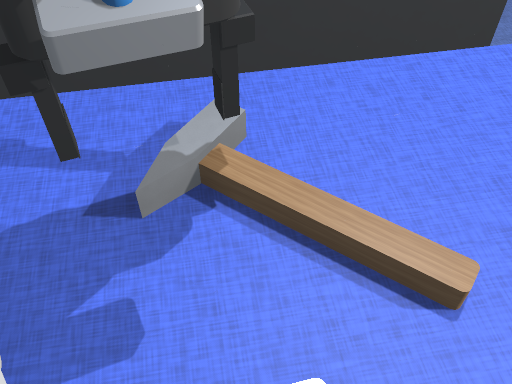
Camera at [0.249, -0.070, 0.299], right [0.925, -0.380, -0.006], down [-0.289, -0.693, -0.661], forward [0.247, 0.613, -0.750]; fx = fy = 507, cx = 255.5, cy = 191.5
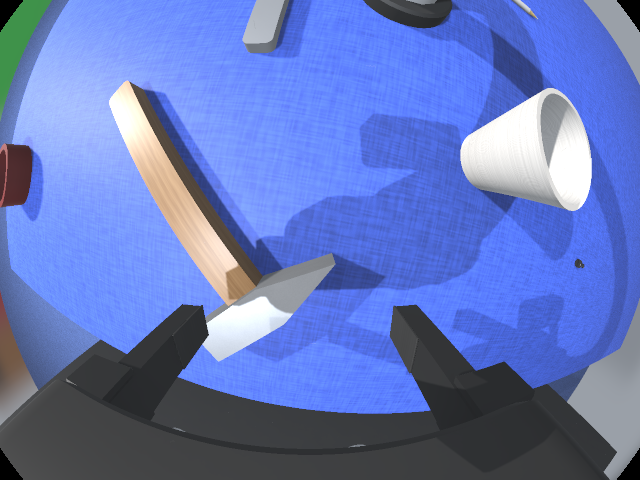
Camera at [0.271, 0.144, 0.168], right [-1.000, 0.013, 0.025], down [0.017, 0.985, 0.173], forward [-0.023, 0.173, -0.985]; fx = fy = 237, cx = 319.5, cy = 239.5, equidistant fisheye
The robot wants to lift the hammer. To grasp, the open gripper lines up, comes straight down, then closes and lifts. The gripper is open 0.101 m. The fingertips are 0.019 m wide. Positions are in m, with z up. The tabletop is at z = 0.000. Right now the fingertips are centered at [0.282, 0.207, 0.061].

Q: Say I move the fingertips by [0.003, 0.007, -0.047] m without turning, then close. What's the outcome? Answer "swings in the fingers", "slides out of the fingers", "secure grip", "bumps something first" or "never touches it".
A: bumps something first
